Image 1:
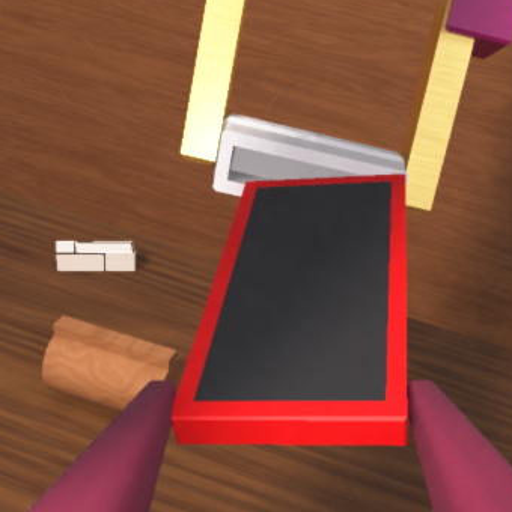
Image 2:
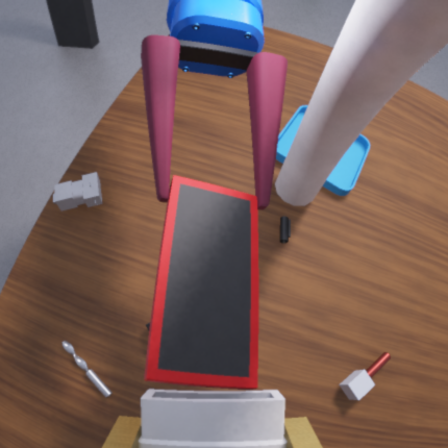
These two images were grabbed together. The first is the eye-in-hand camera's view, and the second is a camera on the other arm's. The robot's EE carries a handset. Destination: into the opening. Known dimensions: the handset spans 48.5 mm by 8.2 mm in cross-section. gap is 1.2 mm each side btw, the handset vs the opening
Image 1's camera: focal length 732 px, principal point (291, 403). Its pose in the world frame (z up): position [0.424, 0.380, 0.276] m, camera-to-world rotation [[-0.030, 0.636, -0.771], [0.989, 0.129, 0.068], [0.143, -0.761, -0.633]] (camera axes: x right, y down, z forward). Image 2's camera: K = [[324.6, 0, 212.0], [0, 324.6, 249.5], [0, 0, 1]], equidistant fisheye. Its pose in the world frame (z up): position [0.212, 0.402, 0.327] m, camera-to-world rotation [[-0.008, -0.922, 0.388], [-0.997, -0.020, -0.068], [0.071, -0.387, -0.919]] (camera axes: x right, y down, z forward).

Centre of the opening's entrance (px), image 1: (310, 181)
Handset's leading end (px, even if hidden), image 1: (325, 189)
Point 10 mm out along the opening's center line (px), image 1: (311, 188)
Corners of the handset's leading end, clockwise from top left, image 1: (248, 182), (403, 174), (403, 196), (251, 203)
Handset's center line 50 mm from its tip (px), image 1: (311, 282)
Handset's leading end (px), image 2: (201, 386)
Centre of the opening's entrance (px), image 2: (212, 396)
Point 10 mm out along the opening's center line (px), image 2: (213, 373)
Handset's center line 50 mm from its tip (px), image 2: (208, 279)
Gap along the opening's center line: 4.2 mm
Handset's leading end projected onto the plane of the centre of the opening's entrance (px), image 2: (201, 395)
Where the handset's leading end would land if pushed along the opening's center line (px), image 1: (325, 186)
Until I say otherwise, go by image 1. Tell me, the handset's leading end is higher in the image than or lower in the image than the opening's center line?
Lower
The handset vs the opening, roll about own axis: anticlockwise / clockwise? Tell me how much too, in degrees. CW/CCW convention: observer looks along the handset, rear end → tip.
Anticlockwise, 18 degrees
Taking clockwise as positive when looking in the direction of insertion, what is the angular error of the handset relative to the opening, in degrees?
-18°
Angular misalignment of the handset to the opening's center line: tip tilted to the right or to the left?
Right
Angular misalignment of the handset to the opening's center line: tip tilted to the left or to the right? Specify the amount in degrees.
Right, 6 degrees
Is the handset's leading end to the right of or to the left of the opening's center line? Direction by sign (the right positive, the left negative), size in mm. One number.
+4.6
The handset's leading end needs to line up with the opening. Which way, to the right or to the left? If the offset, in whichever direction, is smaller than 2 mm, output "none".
Left
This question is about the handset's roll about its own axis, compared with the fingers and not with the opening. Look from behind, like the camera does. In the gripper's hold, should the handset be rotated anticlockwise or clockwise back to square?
It should be rotated clockwise by 6 degrees.
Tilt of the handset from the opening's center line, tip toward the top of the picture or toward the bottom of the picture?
Up
